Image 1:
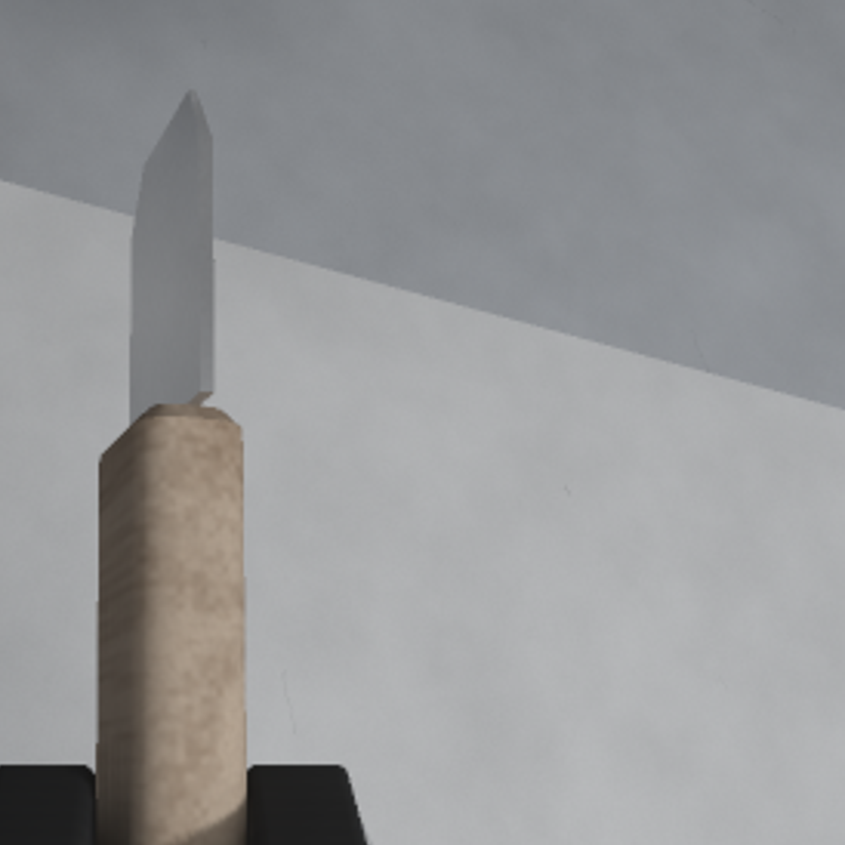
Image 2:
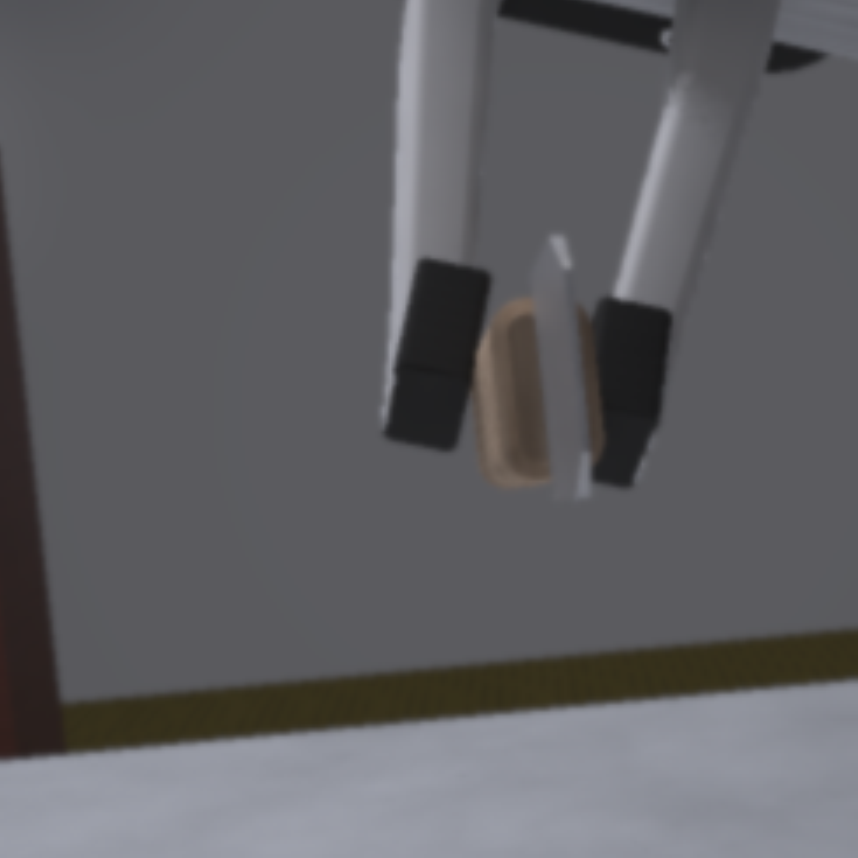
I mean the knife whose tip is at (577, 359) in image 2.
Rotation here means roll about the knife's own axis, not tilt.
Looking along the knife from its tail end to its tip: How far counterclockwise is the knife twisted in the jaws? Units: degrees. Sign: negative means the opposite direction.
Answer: -17

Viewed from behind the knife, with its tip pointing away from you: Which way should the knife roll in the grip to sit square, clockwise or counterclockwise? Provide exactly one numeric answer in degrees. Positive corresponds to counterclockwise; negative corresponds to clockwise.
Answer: 17

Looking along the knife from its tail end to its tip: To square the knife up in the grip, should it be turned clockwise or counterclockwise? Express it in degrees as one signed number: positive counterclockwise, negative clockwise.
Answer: 17
